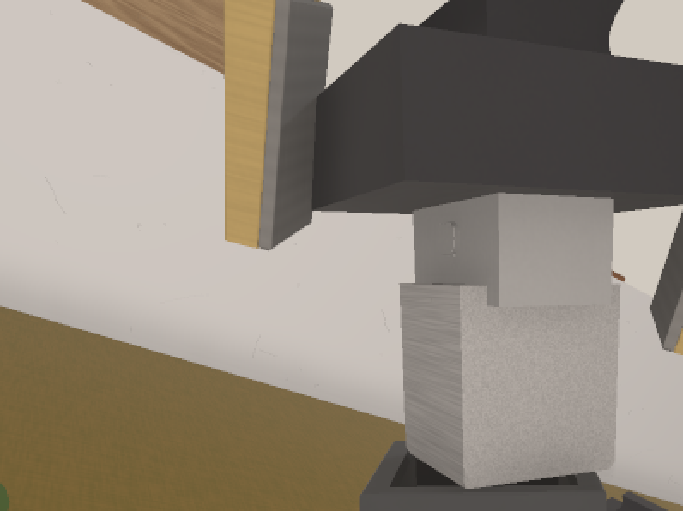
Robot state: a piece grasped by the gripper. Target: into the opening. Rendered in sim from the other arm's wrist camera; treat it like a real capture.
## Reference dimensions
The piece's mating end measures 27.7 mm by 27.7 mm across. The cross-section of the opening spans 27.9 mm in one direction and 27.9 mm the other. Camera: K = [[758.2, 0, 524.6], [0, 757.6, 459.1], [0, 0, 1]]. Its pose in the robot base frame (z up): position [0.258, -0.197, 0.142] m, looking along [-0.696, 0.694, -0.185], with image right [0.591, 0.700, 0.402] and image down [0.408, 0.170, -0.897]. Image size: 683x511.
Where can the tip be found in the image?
(506, 461)
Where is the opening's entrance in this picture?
(485, 462)
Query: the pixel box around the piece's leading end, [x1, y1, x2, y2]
[411, 439, 609, 489]
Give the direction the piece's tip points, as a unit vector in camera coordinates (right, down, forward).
[0.00, 0.97, 0.24]
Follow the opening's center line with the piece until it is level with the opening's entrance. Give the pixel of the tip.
(506, 462)
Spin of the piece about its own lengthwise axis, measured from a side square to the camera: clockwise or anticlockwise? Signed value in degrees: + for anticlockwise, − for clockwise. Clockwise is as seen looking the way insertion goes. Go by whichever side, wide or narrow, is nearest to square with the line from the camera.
25.7
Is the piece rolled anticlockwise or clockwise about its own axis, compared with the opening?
Anticlockwise
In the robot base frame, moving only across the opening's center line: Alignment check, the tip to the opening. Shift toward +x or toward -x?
-x
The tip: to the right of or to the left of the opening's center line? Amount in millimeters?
Right, 3.6 mm
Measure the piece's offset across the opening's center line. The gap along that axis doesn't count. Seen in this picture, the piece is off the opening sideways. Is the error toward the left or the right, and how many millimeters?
Toward the right, 3.6 mm
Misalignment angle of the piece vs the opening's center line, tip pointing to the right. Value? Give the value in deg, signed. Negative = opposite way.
0.0
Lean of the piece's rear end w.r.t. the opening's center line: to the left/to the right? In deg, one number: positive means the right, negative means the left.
0.0
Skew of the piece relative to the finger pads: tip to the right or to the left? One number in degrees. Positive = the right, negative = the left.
13.9
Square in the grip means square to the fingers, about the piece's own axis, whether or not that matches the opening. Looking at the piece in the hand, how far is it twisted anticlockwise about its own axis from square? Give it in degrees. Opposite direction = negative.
26.6
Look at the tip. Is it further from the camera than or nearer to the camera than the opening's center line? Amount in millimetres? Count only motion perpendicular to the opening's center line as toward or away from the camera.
Further, 0.2 mm
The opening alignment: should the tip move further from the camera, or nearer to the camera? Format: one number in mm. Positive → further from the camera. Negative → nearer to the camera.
-0.2
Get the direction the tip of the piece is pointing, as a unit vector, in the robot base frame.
[0.23, 0.33, -0.91]
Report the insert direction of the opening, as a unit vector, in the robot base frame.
[0.23, 0.33, -0.91]
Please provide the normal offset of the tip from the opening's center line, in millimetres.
3.6 mm
